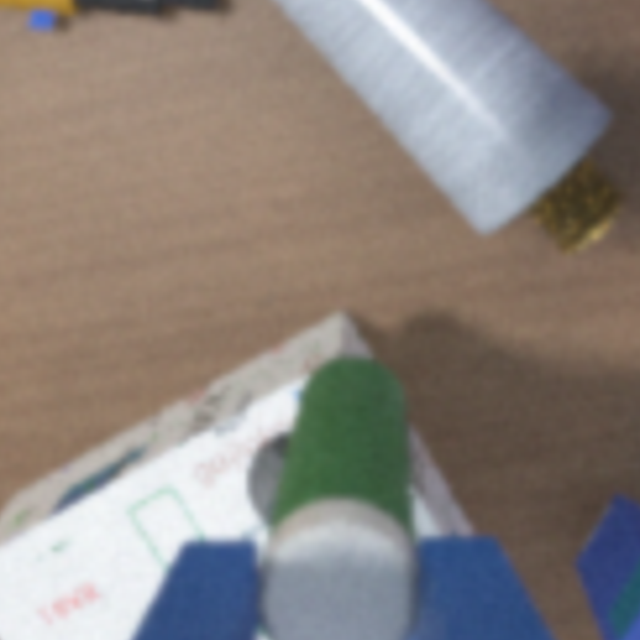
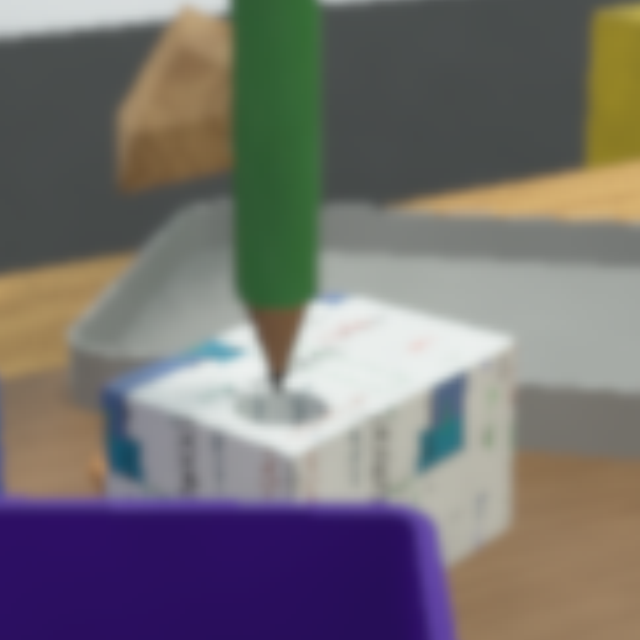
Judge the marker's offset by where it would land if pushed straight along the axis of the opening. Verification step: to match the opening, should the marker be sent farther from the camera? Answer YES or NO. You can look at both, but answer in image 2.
YES

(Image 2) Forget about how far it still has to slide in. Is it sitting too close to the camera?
Yes
